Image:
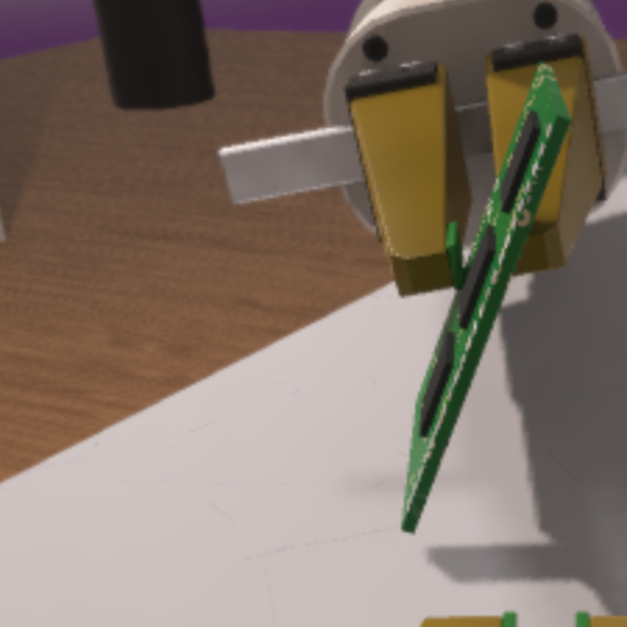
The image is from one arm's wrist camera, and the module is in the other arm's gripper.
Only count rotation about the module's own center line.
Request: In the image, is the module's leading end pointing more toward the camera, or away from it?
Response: toward
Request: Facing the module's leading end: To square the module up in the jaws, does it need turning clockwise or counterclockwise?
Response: counterclockwise
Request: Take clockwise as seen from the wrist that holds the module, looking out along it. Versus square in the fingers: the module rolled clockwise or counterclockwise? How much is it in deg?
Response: counterclockwise, 31°
